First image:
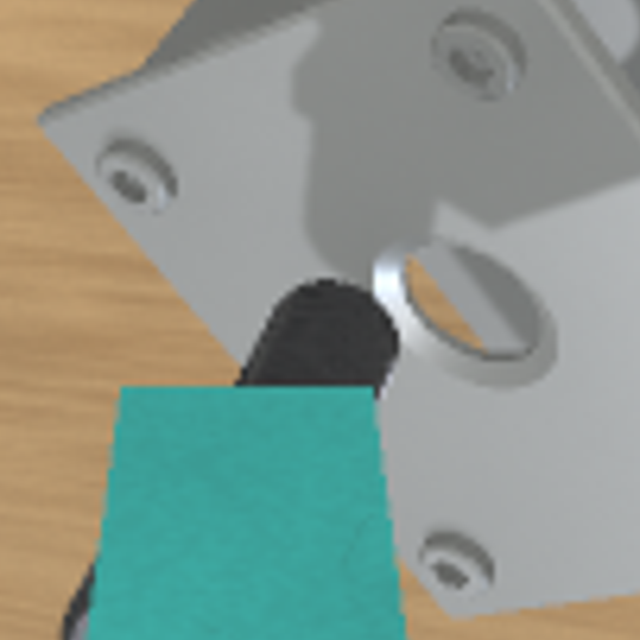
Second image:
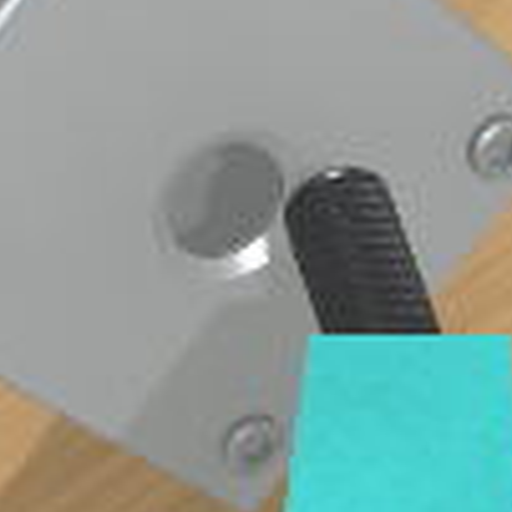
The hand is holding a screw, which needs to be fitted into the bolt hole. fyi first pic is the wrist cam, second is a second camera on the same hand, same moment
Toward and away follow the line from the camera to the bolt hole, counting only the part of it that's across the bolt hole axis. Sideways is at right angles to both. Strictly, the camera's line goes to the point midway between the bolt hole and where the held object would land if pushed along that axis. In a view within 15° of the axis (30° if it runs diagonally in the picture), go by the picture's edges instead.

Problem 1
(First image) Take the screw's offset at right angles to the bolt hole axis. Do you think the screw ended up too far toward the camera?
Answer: No
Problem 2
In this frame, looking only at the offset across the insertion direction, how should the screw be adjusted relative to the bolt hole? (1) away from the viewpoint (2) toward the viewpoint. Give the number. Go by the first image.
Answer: 2
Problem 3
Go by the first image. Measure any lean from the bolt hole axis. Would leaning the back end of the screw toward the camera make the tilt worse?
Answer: Yes
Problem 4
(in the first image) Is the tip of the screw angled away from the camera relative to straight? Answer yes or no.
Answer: yes
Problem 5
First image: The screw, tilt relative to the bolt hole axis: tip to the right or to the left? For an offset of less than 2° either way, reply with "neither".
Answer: Left
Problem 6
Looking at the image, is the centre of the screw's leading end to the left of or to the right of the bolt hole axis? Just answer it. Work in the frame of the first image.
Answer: Left
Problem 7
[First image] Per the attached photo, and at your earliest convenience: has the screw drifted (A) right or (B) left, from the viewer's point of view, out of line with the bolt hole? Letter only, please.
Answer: B
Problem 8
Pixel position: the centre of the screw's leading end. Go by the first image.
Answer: (336, 334)
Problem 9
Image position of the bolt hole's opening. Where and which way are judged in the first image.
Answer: (464, 313)
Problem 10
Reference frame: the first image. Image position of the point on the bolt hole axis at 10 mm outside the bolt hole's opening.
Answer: (386, 431)
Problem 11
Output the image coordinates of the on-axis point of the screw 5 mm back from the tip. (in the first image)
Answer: (314, 380)
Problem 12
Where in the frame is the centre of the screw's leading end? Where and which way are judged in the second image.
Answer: (335, 204)
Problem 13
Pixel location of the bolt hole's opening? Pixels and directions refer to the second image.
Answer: (230, 206)
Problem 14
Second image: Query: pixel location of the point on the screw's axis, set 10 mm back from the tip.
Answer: (373, 310)
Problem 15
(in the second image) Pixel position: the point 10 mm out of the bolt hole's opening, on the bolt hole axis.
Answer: (293, 274)
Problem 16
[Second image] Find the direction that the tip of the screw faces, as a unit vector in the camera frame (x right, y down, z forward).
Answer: [-0.28, -0.79, 0.55]
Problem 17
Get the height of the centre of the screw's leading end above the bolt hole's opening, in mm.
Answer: 4
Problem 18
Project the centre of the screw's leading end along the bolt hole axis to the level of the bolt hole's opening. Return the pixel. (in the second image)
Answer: (306, 175)
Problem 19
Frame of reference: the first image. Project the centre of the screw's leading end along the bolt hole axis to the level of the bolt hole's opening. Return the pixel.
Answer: (371, 284)
